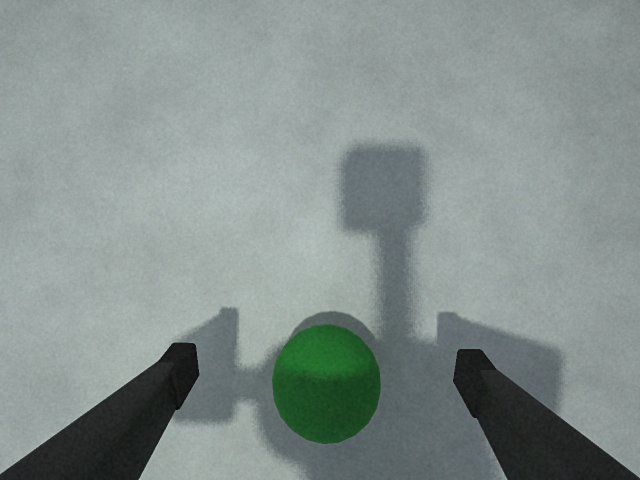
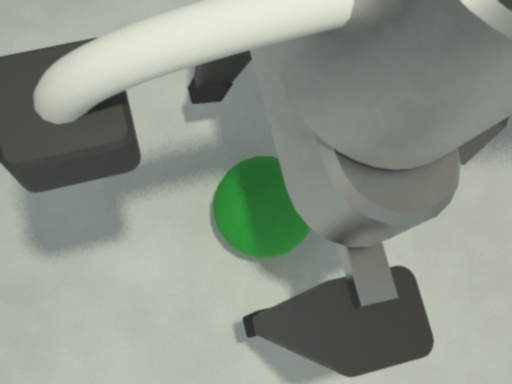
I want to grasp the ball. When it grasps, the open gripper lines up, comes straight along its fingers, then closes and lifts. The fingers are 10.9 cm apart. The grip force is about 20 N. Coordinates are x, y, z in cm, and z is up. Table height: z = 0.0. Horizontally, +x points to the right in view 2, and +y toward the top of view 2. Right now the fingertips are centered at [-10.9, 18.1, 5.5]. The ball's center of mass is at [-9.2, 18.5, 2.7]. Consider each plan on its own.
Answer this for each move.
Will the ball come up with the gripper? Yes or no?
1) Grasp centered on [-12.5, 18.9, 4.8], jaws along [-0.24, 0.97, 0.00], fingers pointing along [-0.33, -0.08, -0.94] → No
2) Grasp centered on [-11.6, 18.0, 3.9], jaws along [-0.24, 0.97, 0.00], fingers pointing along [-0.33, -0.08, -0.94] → No
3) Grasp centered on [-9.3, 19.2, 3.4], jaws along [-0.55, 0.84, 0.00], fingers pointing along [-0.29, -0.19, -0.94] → Yes
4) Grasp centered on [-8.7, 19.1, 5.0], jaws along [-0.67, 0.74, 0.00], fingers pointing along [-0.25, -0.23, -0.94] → No
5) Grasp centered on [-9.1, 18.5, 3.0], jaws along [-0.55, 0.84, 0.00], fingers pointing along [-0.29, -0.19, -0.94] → Yes
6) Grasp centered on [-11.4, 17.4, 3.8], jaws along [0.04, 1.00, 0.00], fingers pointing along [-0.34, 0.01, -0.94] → No
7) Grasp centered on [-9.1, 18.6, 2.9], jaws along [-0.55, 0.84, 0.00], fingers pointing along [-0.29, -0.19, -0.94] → Yes
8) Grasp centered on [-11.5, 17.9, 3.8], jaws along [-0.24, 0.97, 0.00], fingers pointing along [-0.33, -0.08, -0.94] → No
